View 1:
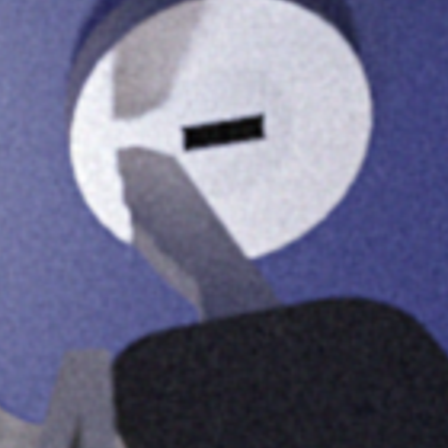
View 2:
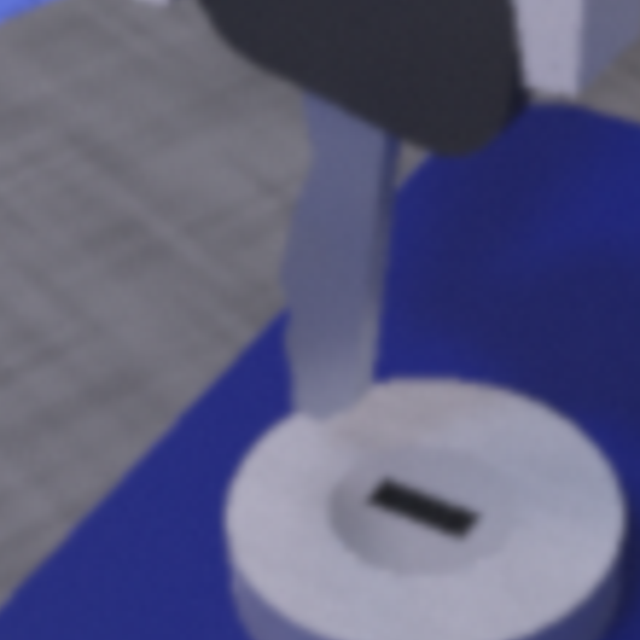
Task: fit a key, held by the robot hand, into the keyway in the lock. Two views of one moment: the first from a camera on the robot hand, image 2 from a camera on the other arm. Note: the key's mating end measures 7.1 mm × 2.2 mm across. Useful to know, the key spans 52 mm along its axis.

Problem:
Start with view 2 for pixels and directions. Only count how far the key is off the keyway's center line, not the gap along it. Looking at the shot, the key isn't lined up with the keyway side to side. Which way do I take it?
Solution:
Right
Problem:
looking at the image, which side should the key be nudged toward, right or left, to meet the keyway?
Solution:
right
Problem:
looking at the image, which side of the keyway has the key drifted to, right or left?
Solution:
left
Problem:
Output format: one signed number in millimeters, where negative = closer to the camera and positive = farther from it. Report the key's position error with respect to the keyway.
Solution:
6.3
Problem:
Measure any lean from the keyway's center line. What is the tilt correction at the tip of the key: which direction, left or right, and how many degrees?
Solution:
Right, 7°
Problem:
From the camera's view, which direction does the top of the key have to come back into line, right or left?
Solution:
Left
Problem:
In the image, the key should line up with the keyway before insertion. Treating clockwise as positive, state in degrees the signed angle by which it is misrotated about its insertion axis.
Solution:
+4°
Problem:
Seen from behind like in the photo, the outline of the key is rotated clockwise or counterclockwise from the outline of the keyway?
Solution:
clockwise
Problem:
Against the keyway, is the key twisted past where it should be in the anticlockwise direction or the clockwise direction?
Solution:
clockwise
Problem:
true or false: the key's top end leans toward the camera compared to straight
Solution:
true
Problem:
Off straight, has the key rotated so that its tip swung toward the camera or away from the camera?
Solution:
Away from the camera
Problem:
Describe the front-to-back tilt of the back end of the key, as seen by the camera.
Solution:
Leaning toward the camera
